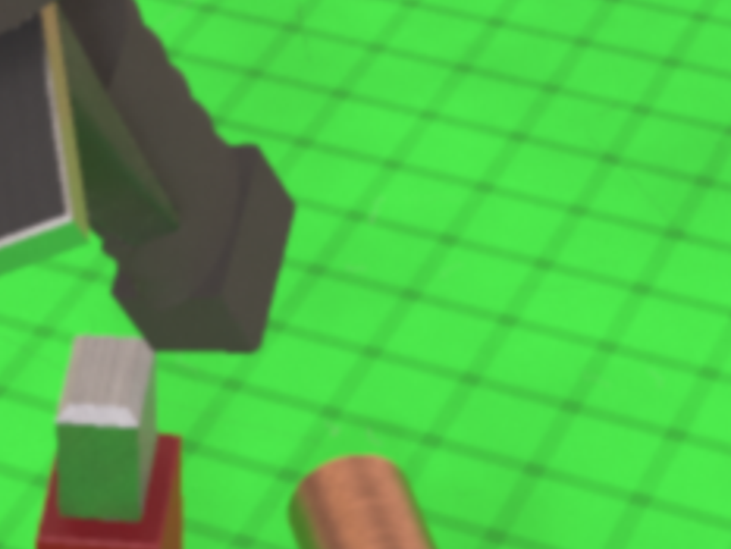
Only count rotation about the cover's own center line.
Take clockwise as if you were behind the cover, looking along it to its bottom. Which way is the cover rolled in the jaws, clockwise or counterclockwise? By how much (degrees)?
clockwise, 22.7 deg
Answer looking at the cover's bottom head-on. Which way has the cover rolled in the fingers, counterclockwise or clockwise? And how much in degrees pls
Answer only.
counterclockwise, 22.7 deg
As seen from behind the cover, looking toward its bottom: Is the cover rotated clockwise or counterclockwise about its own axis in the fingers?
clockwise
